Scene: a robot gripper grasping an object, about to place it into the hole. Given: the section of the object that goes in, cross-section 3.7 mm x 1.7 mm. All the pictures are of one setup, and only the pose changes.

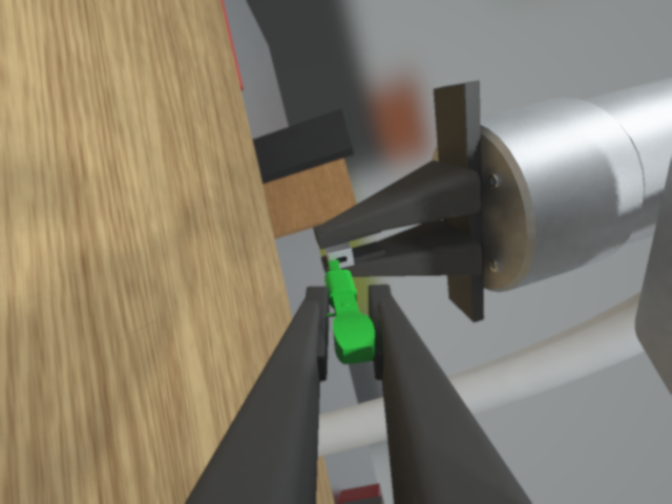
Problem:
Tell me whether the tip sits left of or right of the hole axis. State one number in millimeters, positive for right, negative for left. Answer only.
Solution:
-3.1
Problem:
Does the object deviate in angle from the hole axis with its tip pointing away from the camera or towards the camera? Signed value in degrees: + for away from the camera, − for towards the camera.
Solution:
0

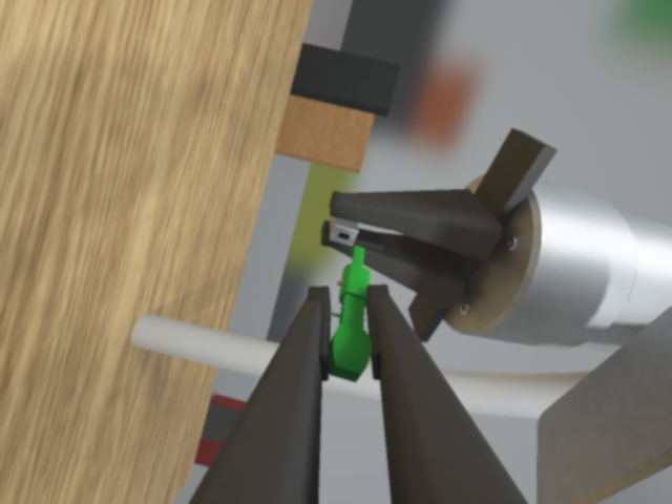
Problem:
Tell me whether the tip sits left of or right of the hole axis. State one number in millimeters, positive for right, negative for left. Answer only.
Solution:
+5.3
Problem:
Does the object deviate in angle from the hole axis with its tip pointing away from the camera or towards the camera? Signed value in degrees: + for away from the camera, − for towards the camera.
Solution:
-3

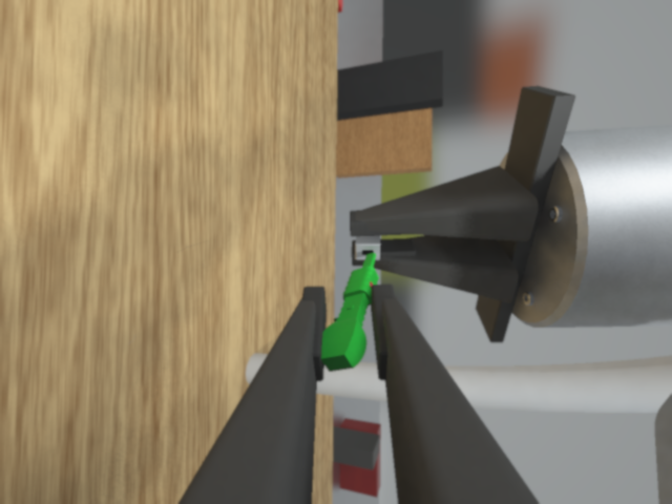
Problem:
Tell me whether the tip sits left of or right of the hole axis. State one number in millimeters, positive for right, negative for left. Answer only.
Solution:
+1.3
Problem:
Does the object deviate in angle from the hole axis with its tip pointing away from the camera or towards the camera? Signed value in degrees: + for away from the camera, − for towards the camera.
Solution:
+2

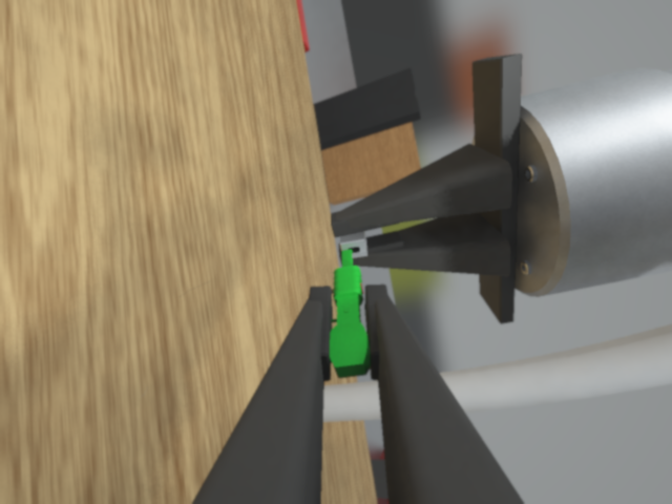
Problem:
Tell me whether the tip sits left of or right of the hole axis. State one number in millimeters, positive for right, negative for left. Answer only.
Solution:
-2.6
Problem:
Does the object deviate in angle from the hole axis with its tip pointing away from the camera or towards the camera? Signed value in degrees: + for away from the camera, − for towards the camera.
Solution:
-6
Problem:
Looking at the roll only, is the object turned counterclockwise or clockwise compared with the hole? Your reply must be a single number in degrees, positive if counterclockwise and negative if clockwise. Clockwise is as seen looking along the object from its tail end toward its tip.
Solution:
+1
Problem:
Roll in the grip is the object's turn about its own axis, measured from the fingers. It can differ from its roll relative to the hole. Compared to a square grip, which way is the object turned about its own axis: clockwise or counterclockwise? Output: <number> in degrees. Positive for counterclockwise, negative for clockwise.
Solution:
+10

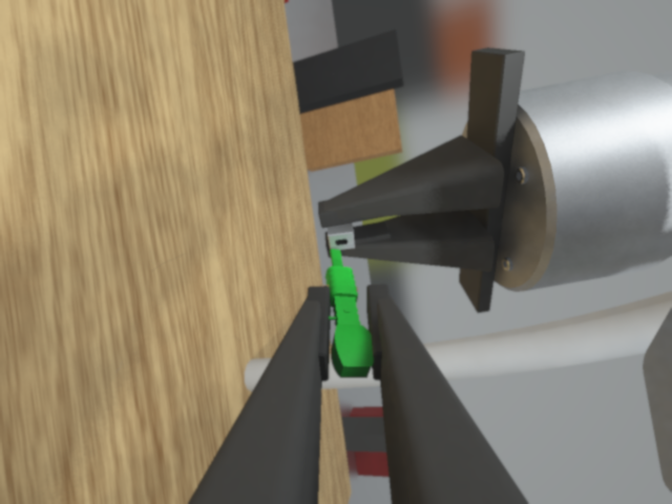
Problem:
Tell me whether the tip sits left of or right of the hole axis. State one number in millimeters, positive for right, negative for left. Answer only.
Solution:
-2.5
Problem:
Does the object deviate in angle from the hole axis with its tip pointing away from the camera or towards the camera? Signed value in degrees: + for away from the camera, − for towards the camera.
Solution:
-1

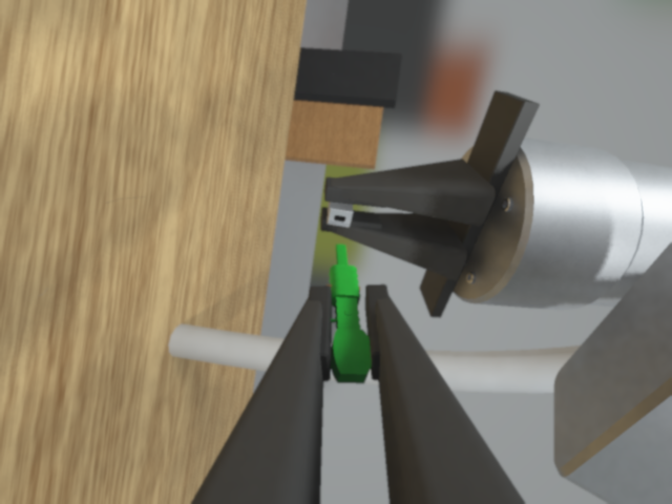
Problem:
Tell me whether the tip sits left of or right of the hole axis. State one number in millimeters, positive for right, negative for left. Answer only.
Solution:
+0.3
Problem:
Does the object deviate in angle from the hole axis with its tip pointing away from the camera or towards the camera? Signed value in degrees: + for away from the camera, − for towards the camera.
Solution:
-7

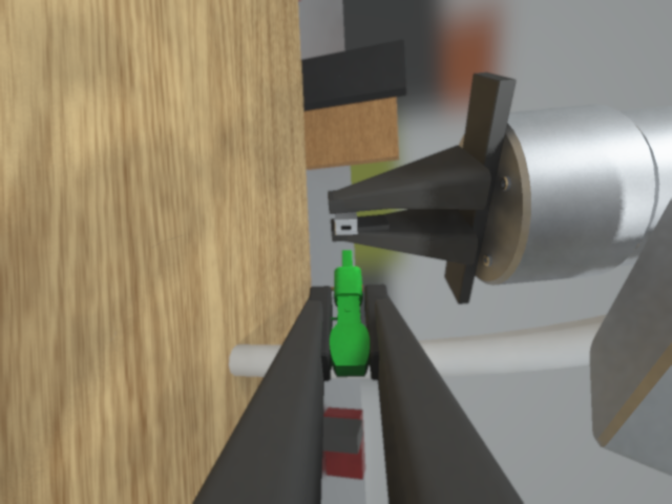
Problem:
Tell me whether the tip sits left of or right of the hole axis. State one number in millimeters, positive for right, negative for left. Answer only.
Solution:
0.0
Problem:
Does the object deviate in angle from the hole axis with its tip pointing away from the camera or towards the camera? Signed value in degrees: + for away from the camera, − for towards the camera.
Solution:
0

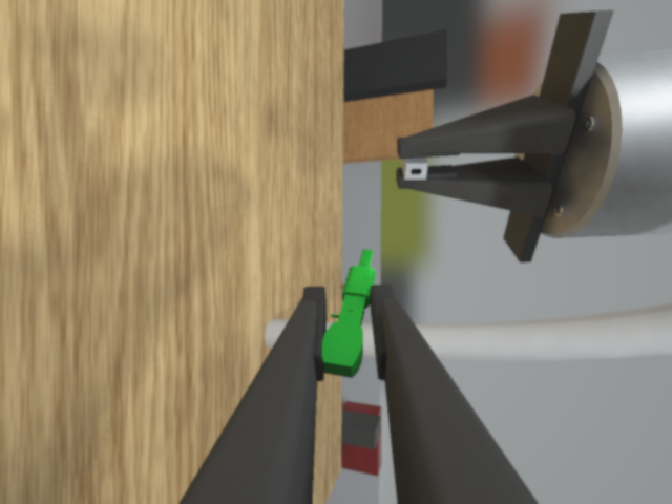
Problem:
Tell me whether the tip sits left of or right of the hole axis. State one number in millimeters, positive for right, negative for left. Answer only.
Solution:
-20.9
